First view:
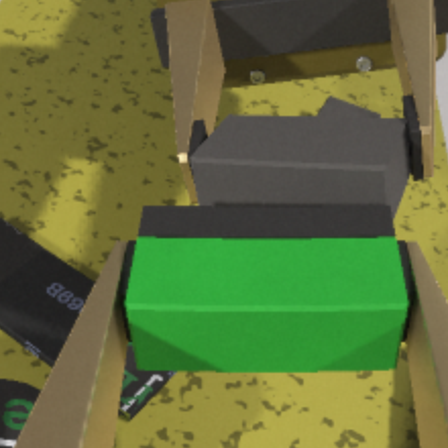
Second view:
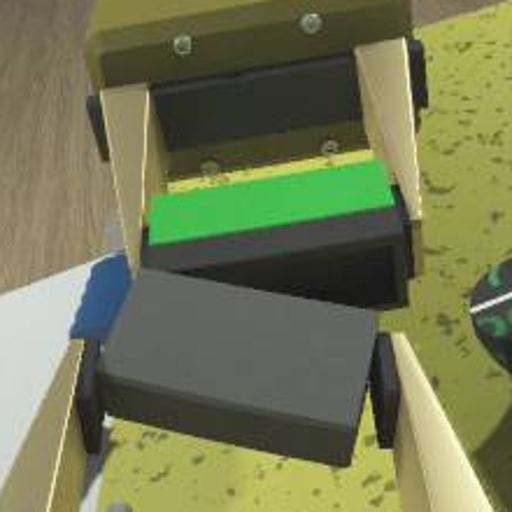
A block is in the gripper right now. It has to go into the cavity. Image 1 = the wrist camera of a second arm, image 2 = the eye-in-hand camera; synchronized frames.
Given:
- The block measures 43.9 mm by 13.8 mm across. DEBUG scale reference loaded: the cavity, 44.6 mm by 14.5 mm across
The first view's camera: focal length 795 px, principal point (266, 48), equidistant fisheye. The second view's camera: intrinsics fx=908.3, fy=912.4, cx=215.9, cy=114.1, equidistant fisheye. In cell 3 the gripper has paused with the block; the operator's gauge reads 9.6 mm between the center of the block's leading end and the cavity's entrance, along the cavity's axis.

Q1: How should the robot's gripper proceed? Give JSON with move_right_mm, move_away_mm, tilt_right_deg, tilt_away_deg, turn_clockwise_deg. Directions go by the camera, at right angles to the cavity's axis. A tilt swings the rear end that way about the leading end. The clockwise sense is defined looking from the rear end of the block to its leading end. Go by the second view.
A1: {"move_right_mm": 4.6, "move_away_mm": 4.5, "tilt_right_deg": 19, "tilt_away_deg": -10, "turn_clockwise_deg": -9}

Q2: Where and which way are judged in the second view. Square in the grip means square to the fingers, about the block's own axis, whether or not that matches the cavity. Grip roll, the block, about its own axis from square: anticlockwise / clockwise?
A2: anticlockwise

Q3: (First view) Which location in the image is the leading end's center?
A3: (287, 192)

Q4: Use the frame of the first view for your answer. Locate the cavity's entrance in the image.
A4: (266, 239)

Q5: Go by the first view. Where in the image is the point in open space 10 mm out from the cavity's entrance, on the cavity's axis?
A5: (266, 208)

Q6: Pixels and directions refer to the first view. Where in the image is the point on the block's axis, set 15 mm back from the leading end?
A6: (307, 160)

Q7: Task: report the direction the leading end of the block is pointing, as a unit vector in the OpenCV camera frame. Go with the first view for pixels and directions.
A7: [-0.33, 0.33, -0.88]

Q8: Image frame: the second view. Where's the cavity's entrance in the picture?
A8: (282, 293)

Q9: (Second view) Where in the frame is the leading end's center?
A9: (259, 311)

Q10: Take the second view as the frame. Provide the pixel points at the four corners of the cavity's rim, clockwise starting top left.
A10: (160, 282), (393, 244), (398, 302), (176, 337)

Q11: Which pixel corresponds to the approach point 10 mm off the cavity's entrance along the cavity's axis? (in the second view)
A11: (286, 328)

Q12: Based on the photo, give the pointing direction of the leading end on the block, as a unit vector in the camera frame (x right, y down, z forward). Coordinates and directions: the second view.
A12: [0.28, -0.63, 0.73]

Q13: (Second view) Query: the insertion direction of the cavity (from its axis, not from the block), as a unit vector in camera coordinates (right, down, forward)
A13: [-0.02, -0.48, 0.88]

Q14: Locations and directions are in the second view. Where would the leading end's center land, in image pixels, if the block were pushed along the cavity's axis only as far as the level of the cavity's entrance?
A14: (256, 278)

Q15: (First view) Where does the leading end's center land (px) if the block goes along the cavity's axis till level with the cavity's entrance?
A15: (288, 222)

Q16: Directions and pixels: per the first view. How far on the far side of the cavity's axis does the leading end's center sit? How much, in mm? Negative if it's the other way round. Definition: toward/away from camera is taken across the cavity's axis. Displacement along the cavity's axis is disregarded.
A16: -4.7

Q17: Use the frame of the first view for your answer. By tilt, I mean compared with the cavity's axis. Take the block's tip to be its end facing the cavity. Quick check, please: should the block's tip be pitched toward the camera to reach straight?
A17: No
